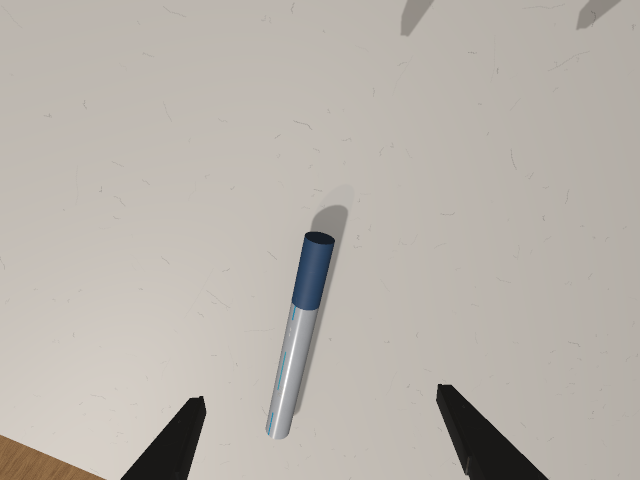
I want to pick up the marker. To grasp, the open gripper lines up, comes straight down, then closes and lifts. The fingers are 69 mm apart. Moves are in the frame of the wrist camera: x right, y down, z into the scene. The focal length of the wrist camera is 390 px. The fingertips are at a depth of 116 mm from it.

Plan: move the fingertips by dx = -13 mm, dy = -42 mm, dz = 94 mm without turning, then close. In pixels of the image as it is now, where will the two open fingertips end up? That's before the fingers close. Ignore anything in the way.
(231, 252) and (360, 246)

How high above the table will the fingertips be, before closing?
5 mm

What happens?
It's held firmly, and lifts cleanly.
